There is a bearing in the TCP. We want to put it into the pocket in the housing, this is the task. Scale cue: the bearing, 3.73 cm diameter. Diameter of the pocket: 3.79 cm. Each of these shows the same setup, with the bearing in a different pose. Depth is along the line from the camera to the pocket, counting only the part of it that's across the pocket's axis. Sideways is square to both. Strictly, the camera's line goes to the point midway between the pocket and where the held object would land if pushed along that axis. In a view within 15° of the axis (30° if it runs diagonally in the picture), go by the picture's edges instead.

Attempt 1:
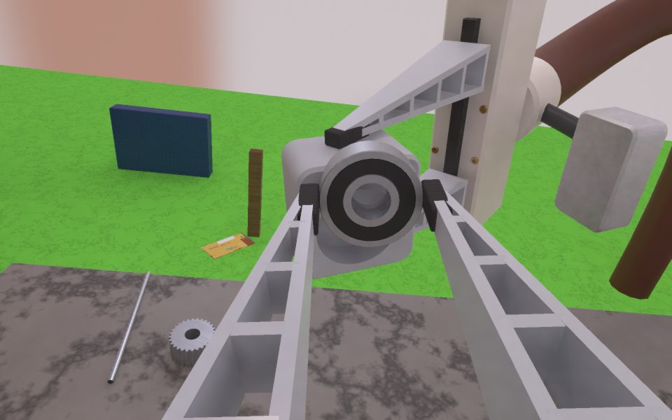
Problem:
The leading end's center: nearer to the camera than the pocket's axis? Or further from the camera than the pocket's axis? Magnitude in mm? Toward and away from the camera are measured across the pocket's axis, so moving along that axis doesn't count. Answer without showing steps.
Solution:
Nearer, 19.4 mm
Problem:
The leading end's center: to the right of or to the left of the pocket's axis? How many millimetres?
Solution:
Right, 12.8 mm
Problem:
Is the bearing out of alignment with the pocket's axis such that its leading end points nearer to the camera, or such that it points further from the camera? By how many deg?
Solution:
Further, 15°
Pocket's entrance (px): (358, 228)
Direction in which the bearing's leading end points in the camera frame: [0.00, -0.40, 0.92]

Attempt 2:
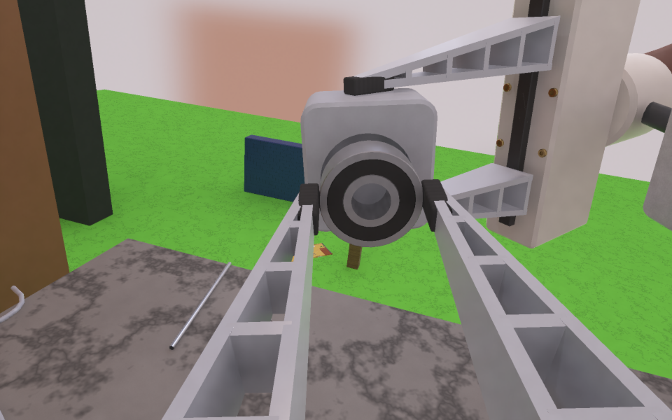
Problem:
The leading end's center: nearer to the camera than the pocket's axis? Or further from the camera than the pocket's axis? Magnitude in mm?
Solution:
Nearer, 0.1 mm
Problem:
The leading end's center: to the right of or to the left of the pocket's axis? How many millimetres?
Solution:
0.0 mm
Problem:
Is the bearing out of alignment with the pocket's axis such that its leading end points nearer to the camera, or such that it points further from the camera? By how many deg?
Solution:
0°
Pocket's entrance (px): (366, 179)
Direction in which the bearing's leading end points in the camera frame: [0.00, -0.41, 0.91]

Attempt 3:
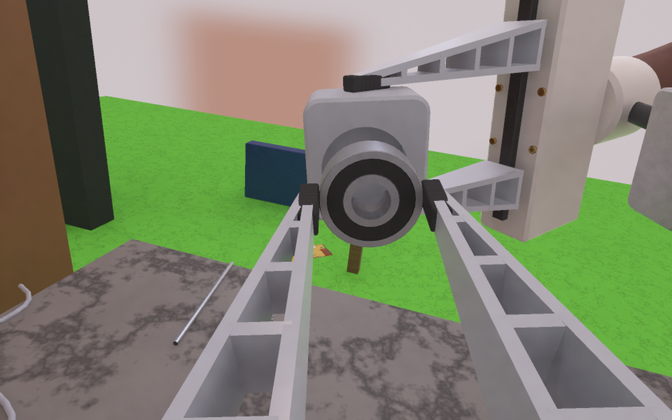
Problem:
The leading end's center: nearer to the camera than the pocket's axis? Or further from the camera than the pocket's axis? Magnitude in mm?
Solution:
0.0 mm
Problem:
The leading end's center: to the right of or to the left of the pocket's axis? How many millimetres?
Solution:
0.0 mm
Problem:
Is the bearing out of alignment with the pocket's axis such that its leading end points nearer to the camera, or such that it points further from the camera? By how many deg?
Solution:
0°
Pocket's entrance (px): (364, 170)
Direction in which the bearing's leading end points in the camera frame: [0.00, -0.40, 0.92]

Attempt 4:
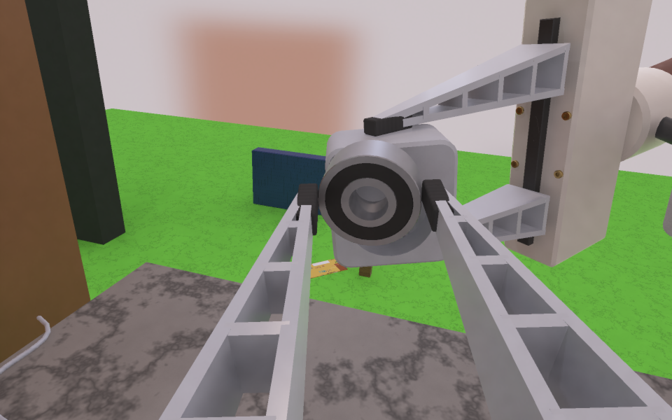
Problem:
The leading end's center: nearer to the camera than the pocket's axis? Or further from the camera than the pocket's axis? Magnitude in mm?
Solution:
Nearer, 18.9 mm
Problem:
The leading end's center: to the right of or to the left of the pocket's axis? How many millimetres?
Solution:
Left, 3.8 mm
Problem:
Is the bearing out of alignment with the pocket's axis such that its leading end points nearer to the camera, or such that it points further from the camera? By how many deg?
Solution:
Nearer, 4°
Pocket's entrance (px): (390, 216)
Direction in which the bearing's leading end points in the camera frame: [0.18, -0.51, 0.84]

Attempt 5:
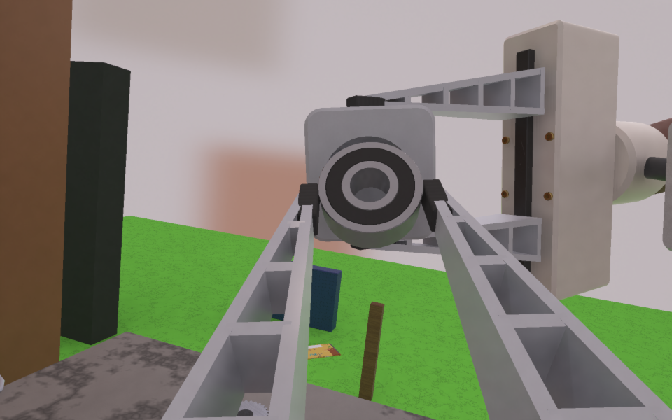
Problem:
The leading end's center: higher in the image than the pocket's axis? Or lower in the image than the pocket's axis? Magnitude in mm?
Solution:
Lower, 7.4 mm
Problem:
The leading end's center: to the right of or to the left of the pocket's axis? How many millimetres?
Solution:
Right, 0.4 mm
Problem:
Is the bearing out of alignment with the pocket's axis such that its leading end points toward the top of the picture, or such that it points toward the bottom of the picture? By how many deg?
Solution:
Down, 33°
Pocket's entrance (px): (368, 182)
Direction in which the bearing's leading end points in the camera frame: [0.09, 0.45, 0.89]

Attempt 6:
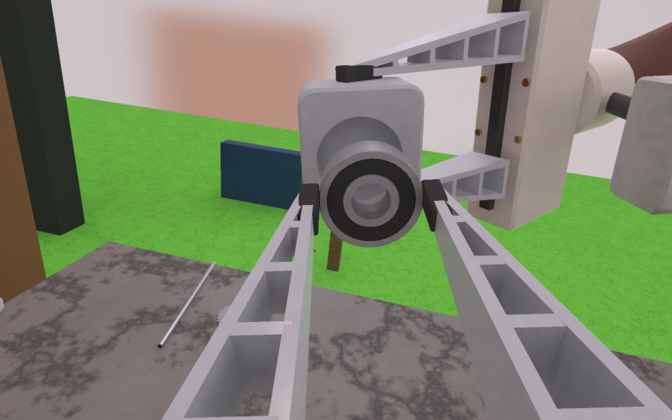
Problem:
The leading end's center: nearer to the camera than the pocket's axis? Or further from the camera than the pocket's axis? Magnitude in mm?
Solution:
Further, 4.0 mm
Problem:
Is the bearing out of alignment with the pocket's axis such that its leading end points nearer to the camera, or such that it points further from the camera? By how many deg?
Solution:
Further, 2°
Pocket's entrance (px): (360, 160)
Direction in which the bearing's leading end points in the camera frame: [0.00, -0.40, 0.92]
